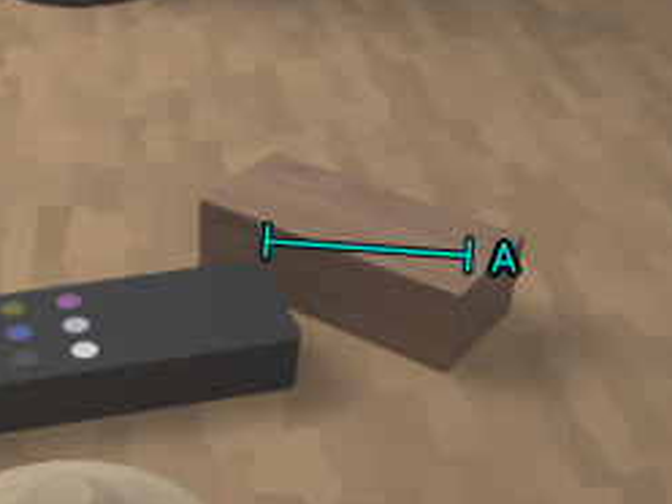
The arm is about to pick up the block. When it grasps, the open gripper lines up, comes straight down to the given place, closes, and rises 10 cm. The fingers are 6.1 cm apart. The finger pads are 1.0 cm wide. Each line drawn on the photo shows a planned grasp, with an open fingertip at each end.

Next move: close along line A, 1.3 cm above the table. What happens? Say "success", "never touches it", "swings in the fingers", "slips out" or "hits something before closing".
hits something before closing
